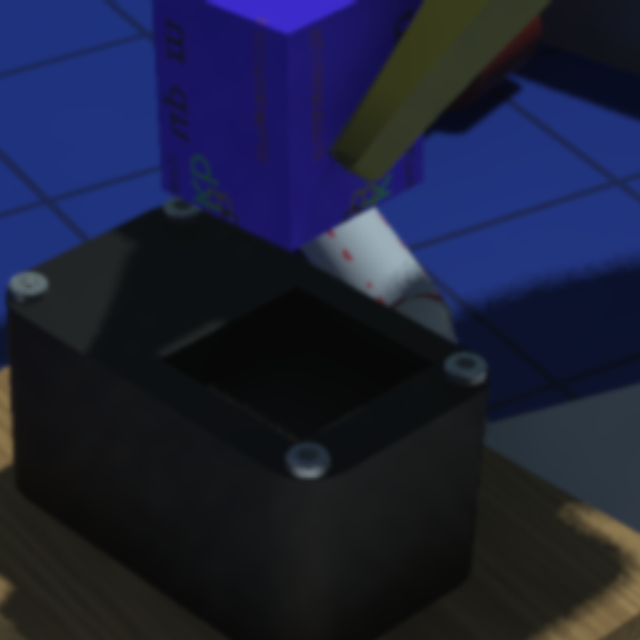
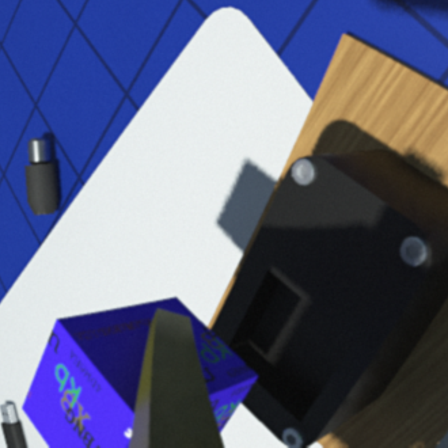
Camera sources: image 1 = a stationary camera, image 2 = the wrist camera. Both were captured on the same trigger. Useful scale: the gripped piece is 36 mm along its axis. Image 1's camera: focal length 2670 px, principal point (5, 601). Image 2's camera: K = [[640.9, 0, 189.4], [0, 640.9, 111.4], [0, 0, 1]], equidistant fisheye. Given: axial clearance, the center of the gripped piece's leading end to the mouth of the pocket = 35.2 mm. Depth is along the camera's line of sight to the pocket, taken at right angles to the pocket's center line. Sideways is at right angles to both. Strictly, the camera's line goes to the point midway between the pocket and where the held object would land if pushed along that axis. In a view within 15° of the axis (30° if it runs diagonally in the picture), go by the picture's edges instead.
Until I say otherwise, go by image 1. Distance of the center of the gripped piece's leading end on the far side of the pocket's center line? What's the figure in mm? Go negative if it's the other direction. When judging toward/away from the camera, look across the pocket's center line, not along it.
-2.1
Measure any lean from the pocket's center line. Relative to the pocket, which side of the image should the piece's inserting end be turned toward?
Left
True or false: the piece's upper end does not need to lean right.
false
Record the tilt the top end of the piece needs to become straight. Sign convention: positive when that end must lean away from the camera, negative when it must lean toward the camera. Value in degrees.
-2°
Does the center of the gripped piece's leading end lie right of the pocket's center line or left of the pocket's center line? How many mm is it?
1.9 mm left
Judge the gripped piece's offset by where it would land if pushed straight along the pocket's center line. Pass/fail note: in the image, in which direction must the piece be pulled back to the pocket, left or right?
Right
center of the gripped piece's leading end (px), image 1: (291, 185)
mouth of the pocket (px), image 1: (297, 361)
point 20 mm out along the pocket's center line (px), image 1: (301, 260)
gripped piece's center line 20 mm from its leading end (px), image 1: (289, 70)
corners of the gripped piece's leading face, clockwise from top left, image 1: (161, 189), (292, 125), (423, 181), (291, 251)
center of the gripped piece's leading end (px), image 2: (191, 377)
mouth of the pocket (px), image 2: (284, 347)
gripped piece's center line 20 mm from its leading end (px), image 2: (130, 397)
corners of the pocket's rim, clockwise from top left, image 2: (268, 269), (353, 341), (300, 422), (225, 351)
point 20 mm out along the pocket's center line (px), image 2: (239, 368)
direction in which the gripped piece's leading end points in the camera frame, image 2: [0.67, 0.07, 0.74]
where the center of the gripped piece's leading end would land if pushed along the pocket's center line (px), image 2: (277, 341)
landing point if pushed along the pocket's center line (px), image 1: (285, 368)
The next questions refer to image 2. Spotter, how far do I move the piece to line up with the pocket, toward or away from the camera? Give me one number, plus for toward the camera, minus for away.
+1.4 mm
